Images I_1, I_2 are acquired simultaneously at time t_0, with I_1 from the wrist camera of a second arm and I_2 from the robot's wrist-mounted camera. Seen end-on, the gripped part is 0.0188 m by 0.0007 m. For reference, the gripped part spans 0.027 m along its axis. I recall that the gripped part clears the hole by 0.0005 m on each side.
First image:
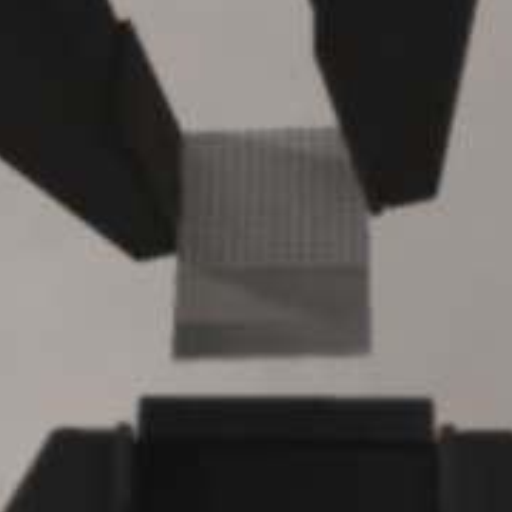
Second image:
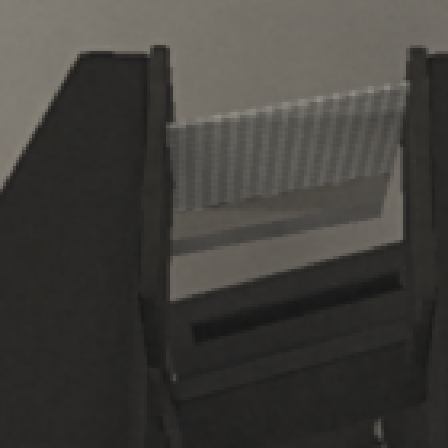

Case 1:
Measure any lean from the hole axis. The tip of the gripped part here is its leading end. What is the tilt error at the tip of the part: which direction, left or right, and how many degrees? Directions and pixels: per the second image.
Left, 2.4°

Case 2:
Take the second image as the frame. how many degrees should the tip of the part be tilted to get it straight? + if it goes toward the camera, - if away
+6.5°

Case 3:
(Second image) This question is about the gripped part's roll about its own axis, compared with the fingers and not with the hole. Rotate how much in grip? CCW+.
-12.8°

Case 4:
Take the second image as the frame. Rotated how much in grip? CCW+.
+12.8°

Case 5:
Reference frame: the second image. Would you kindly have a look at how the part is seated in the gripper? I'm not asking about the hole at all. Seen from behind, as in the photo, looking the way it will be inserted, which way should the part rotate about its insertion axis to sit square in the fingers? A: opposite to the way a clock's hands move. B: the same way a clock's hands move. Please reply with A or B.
B

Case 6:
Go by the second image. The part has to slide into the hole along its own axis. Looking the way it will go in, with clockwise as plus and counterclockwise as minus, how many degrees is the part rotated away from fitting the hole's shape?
+4.0°

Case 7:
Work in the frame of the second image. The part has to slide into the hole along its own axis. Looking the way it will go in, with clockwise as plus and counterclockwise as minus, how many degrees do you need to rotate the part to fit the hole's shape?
-4.0°

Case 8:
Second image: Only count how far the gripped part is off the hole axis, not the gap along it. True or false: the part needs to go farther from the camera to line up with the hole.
False

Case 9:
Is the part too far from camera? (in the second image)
Yes

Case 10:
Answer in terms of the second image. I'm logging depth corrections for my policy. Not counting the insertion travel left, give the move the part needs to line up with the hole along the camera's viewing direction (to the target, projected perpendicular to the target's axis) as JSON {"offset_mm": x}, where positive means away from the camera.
{"offset_mm": -2.5}

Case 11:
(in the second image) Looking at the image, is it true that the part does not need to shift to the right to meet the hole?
No

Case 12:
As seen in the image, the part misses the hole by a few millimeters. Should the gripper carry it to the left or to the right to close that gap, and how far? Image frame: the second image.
To the right, 2.3 mm

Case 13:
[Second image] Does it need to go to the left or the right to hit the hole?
right
